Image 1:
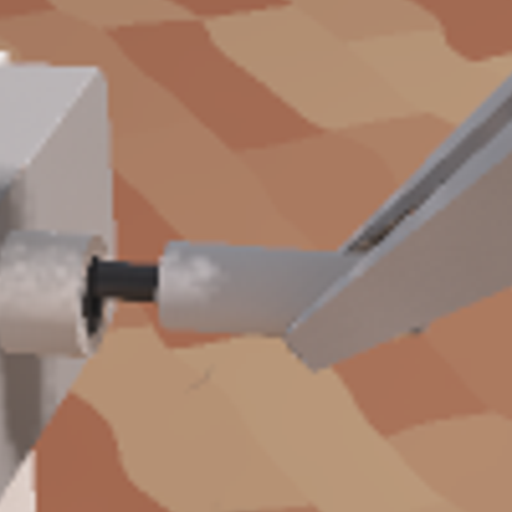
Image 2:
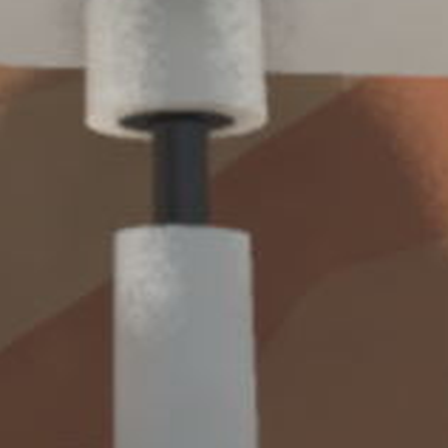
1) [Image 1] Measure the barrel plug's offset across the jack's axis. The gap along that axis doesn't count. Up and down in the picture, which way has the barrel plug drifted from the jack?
Up
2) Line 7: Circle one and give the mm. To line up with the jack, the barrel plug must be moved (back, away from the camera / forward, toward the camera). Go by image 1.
Back, away from the camera, 1 mm
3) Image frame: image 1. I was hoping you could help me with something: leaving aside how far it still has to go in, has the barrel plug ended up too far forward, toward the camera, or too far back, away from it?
forward
